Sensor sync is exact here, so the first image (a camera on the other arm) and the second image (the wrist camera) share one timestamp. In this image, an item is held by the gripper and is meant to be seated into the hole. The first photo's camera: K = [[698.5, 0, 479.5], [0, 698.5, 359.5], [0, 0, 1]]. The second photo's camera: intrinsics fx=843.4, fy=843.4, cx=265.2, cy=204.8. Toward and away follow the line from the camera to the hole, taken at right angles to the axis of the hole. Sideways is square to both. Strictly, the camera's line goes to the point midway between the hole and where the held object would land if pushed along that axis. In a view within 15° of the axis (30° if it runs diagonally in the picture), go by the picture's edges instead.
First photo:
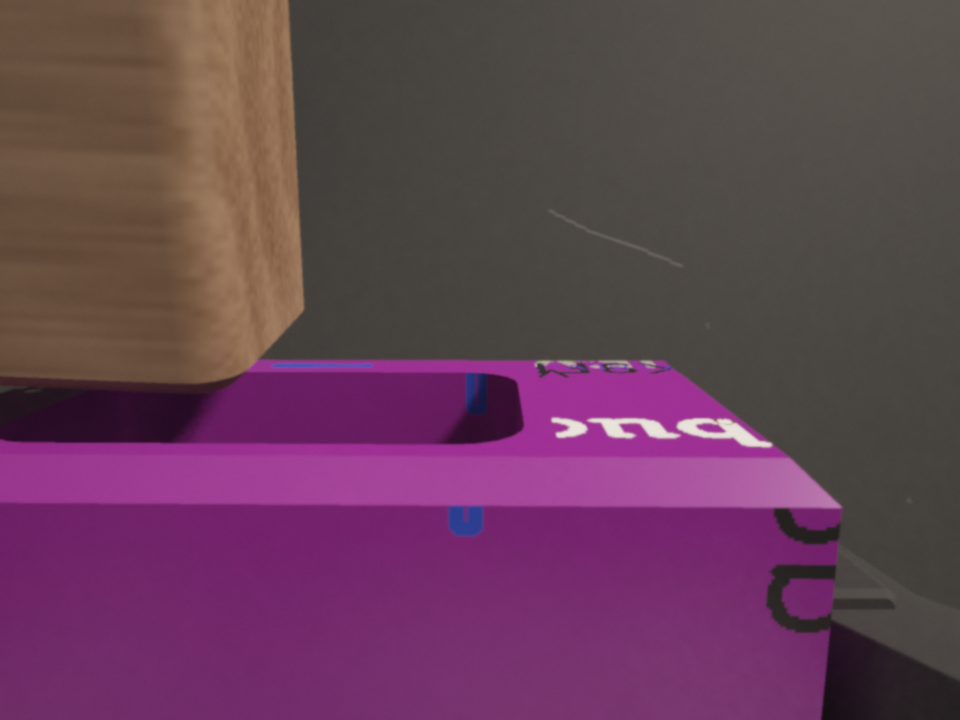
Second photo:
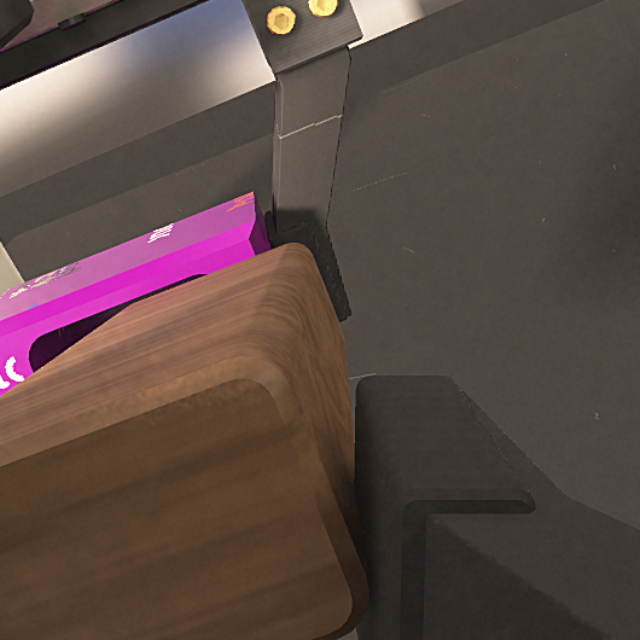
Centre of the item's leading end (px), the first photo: (59, 341)
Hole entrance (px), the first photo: (290, 400)
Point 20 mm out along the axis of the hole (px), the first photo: (277, 147)
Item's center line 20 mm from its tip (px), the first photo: (10, 67)
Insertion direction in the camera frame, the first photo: [0.00, 0.98, 0.18]
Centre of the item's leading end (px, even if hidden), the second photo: (232, 329)
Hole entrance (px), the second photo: (144, 363)
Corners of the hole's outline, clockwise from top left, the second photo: (19, 343), (217, 265), (266, 382), (73, 456)
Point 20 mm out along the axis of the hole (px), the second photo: (129, 410)
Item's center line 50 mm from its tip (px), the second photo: (182, 415)
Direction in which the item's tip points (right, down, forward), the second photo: [0.07, -0.05, 1.00]
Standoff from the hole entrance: 5.2 mm
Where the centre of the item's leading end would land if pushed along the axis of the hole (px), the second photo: (232, 319)
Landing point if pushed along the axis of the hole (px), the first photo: (66, 404)

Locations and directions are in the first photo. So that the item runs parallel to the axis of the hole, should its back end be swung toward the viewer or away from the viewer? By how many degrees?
Away, 10 degrees

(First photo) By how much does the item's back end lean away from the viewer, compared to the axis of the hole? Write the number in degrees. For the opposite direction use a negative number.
-10

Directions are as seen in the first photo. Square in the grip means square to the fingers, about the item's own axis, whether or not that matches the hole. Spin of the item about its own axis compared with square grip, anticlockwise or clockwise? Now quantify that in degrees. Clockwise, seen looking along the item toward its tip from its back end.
Anticlockwise, 22 degrees

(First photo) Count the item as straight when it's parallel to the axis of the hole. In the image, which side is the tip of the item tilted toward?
Right

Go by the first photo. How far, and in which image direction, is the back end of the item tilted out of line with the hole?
2° to the left
